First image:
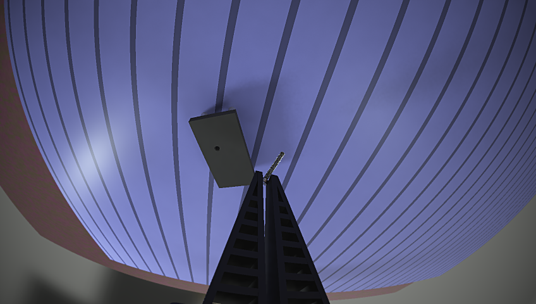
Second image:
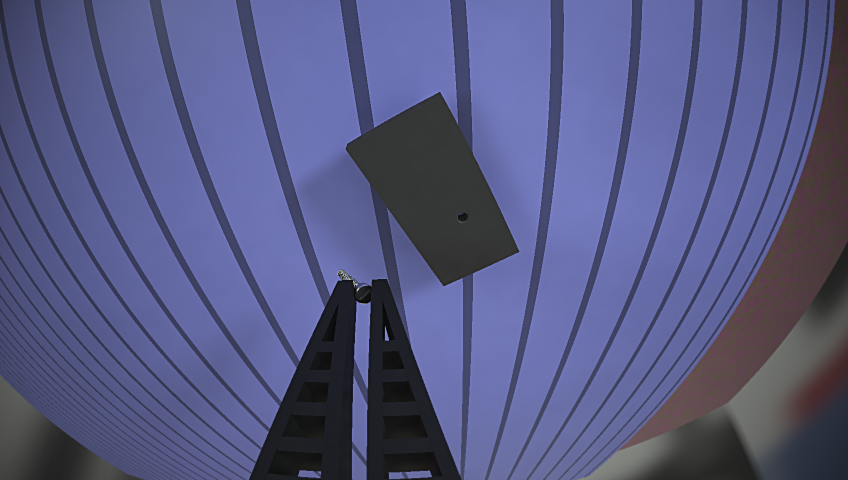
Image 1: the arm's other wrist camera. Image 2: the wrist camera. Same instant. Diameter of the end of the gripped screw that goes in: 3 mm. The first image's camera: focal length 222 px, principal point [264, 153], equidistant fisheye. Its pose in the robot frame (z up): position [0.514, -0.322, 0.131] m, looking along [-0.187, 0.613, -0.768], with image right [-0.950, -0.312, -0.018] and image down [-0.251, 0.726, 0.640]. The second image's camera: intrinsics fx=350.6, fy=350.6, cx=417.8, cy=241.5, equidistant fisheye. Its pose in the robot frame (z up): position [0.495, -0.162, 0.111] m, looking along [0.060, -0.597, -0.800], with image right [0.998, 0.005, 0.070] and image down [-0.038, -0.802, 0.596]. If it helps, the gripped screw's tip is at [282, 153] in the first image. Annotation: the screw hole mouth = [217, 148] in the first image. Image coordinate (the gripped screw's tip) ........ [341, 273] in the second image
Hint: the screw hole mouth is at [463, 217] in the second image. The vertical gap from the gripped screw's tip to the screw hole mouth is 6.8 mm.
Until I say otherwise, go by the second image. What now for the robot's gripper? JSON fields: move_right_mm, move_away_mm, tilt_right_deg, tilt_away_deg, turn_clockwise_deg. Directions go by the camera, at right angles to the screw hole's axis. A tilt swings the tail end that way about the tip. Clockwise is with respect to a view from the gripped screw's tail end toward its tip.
{"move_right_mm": 41.3, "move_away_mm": -15.3, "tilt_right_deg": -24, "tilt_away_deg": 25, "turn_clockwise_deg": 0}
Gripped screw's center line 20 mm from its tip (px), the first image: [266, 176]
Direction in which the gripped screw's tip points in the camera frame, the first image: [0.52, -0.72, 0.46]
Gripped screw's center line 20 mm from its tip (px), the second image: [360, 290]
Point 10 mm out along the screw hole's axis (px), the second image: [468, 235]
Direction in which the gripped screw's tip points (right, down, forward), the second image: [-0.46, -0.16, 0.87]
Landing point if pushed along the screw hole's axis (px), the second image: [343, 260]
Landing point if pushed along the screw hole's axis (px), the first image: [282, 146]
